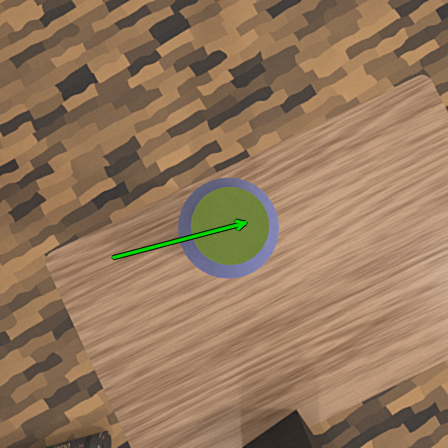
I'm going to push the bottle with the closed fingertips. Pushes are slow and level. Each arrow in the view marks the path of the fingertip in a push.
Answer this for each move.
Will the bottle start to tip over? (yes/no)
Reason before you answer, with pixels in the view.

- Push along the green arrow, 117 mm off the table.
Center of mass: [227, 228]
Path: [113, 257] to [244, 223]
The push is 117 mm up, and the edge of the base is 25 mm past the center of mass.
Tipping takes table friction over about 0.2, and most tables have more.
Answer: yes
